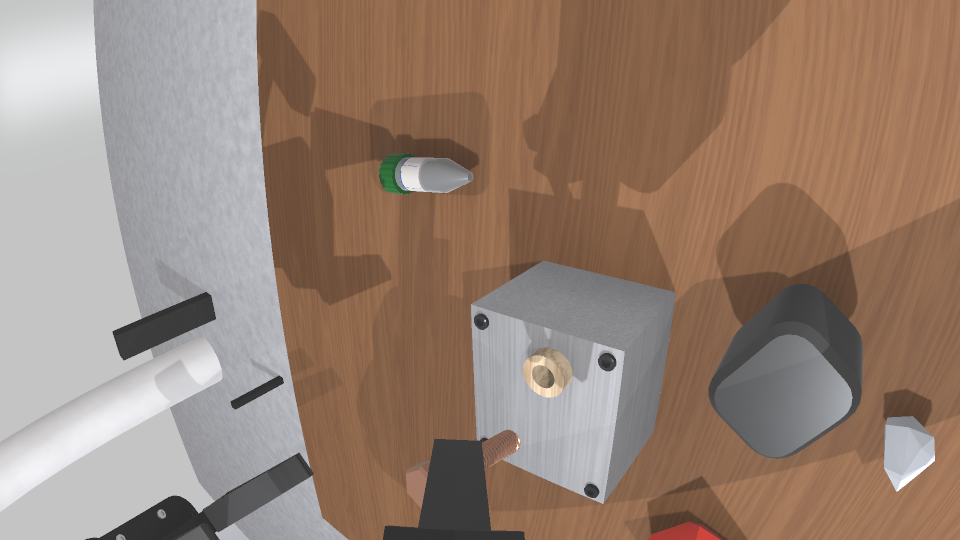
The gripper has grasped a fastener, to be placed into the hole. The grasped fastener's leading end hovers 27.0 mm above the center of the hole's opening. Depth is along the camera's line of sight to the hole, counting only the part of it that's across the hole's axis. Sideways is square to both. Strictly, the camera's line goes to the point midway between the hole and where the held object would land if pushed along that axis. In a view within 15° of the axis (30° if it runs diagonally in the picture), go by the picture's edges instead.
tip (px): [511, 440]
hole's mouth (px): [543, 376]
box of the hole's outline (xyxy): [531, 365, 554, 388]
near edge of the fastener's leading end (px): [517, 435]
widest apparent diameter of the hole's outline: 26 px
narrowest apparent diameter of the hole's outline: 19 px
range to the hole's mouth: 18.9 cm
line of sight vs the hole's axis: 44 deg
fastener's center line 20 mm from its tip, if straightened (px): [472, 476]
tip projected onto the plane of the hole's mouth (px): [553, 399]
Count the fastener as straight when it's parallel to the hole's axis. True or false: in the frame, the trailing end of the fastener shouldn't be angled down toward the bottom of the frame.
False
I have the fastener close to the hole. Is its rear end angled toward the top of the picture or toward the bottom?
Top
